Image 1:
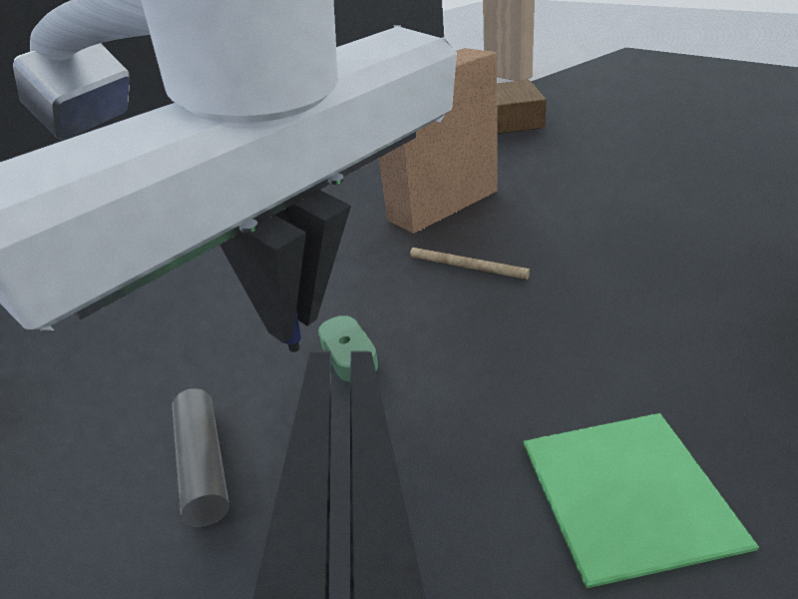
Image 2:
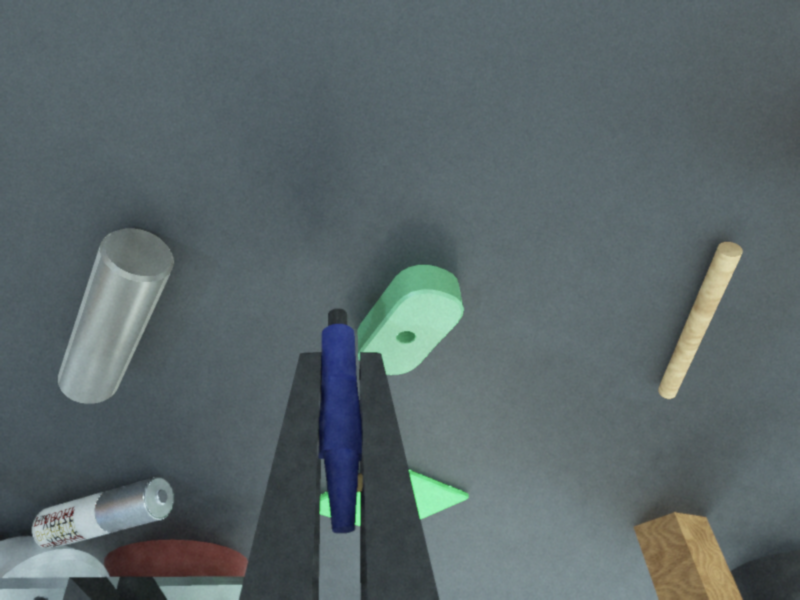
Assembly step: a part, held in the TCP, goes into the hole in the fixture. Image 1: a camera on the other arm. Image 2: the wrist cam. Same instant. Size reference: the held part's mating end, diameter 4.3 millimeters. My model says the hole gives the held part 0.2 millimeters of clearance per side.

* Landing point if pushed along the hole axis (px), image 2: (337,306)
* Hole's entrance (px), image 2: (406,337)

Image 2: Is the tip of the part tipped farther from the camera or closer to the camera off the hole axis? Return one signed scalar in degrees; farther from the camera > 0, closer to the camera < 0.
-4

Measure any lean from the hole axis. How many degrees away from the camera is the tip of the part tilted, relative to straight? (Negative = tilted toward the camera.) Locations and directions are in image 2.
-4°
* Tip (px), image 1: (294,348)
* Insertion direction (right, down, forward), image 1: [0.11, 0.80, 0.58]
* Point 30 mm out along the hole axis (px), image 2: (417,453)
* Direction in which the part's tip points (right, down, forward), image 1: [0.04, 0.80, 0.60]
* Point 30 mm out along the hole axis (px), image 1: (330,277)

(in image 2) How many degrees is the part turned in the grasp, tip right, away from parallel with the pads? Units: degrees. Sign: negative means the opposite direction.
-2
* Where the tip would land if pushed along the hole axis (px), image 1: (295,352)
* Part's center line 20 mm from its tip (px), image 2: (339,394)

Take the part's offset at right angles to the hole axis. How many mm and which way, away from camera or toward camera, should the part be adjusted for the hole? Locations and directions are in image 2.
12.1 mm away from the camera.
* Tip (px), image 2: (337,314)

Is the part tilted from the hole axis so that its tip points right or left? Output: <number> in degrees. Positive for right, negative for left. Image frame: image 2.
-1
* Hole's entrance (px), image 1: (344,339)

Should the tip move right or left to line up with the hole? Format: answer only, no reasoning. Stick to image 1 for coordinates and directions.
Right

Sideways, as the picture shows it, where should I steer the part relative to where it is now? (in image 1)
Further right
